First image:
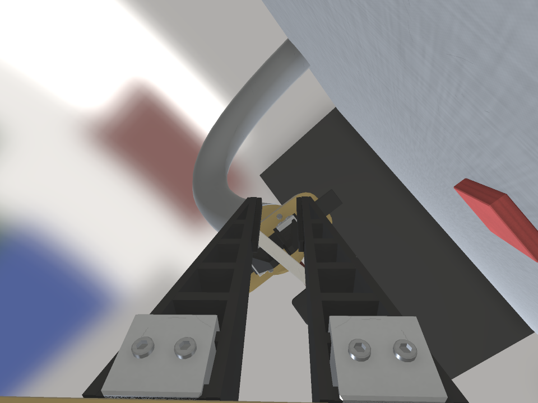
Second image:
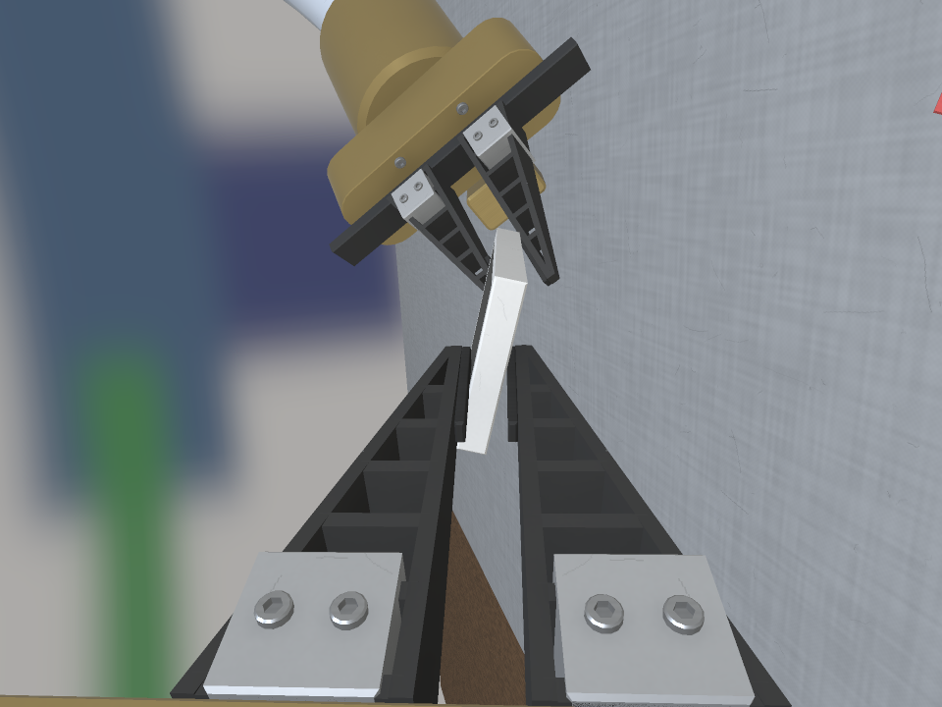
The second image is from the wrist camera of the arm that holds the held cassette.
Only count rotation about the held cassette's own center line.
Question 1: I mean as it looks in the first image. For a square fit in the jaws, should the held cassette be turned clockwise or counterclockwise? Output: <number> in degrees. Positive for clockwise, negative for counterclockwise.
13
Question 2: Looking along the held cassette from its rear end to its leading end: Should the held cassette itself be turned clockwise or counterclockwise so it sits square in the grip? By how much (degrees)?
13 deg counterclockwise
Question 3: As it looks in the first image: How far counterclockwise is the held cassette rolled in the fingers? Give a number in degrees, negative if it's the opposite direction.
13
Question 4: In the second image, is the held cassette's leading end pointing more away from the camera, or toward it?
Away
